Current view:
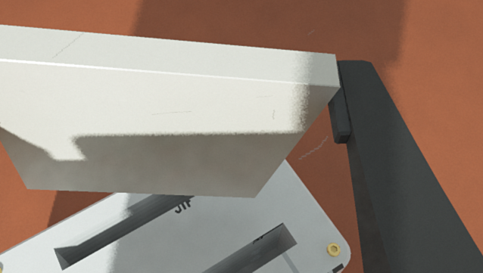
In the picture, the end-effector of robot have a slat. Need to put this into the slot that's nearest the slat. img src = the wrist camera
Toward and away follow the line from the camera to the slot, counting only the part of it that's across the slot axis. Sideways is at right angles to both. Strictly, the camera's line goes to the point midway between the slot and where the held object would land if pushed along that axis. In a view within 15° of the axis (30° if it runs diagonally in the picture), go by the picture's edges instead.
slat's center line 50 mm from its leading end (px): x=154, y=101
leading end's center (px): x=145, y=182

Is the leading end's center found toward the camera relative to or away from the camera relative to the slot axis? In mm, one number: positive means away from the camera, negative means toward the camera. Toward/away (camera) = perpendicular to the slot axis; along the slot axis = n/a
0
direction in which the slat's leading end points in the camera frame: [-0.17, 0.49, 0.85]
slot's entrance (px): x=154, y=206

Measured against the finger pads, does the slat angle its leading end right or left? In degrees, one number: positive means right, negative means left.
-10

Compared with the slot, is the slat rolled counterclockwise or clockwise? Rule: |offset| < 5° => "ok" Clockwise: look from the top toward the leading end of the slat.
clockwise

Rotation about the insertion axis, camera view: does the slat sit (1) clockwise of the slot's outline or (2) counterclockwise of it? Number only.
1
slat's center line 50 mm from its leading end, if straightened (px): x=112, y=82

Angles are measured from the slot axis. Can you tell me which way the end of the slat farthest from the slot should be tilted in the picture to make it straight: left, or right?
Left

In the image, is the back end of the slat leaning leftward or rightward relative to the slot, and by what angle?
Rightward, 8°
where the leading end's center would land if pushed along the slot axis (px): x=154, y=206
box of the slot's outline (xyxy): [53, 150, 245, 270]
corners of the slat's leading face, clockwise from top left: x=32, y=165, x=253, y=175, x=254, y=198, x=27, y=189

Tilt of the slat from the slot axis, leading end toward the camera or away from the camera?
away

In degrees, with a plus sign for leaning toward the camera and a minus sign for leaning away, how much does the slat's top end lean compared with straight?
+8°
